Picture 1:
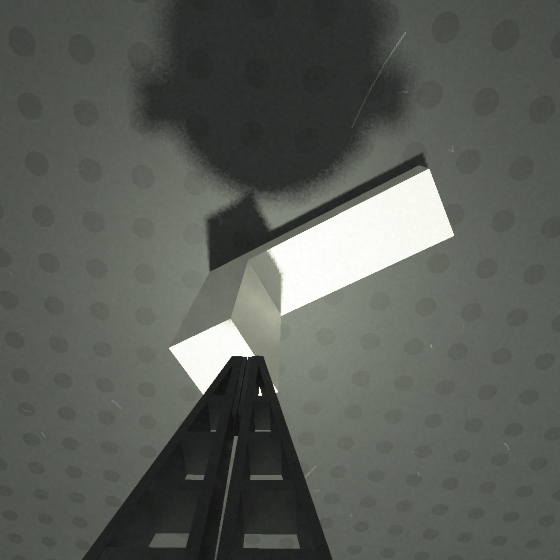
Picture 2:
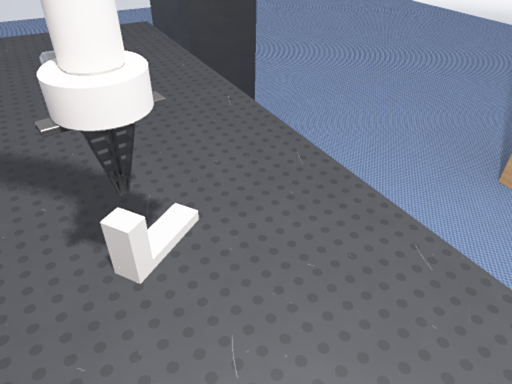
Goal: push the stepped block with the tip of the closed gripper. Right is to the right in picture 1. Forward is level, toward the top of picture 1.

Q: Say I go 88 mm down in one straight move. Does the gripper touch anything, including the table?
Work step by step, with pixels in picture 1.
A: Path of the gripper's tip: (248, 365) to (265, 261)
Height above the table: 89 mm to 1 mm
After 19 mm, a finger hits the stepped block at (245, 340).
Answer: Yes.
